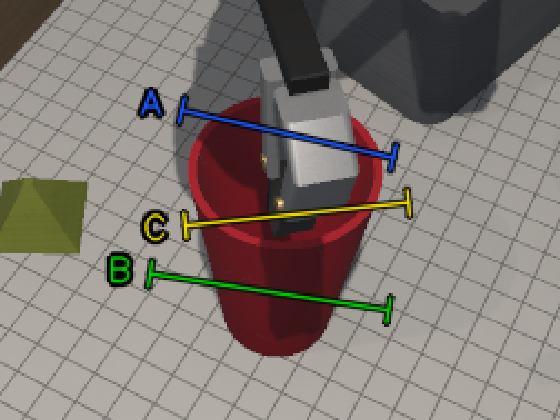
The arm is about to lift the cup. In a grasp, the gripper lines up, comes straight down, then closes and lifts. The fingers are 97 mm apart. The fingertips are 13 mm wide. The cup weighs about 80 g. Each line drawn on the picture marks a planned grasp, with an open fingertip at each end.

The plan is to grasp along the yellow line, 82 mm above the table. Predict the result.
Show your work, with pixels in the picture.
Open fingertips: (185, 225) and (408, 202)
Way in: clear.
The fingers overlap it by 33 mm from their tips.
Width at the pads: 75 mm
Once gripped, the pads press on it about 5° from head-on.
Weight: about 80 g
Center of mass: (280, 249), 0 mm horizontally from the middle of where it's gripped
The pads can hold that.
Answer: It's held firmly, and lifts cleanly.
